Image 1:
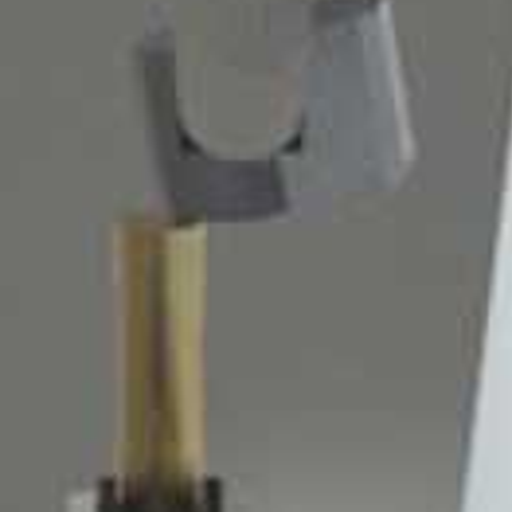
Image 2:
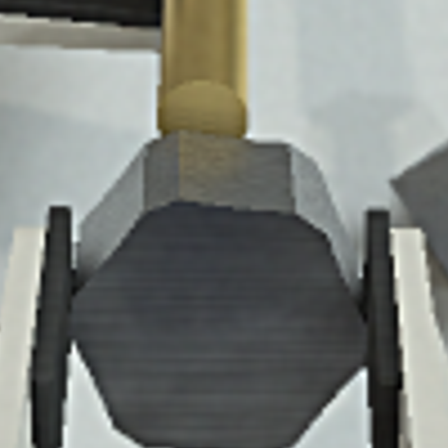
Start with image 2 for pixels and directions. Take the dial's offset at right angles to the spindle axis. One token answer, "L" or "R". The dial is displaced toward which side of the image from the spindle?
R
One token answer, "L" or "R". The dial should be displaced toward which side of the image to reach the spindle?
L
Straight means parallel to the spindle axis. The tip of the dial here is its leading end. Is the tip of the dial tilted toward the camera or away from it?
away
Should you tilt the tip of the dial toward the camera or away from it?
toward
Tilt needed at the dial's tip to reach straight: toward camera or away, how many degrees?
Toward, 11°
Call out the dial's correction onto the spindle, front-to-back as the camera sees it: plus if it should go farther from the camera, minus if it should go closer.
-11.0 mm
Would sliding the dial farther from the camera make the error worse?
Yes
